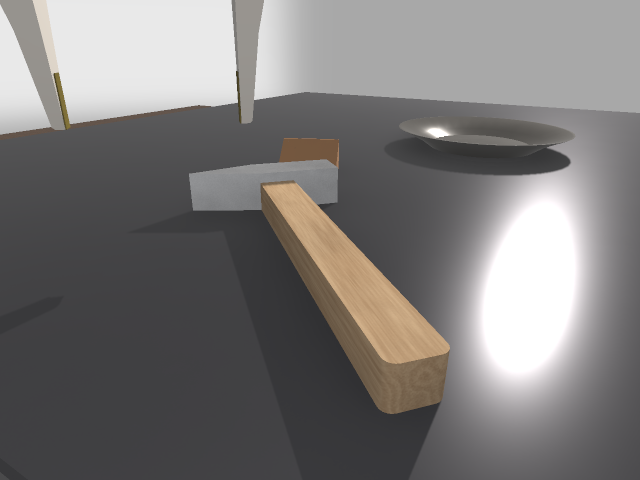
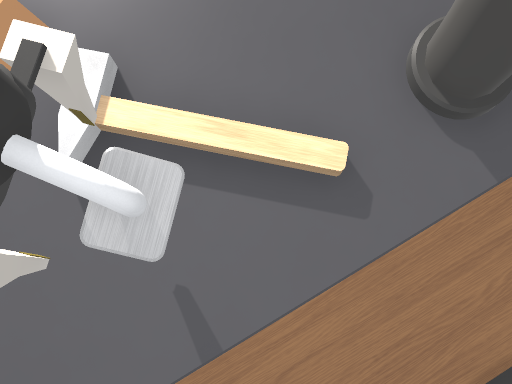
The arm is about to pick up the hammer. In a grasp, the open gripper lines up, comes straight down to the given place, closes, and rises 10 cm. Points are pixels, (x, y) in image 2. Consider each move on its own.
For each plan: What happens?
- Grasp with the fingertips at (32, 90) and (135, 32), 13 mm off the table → It slips out as the fingers close.
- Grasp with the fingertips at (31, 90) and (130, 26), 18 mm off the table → It slips out as the fingers close.
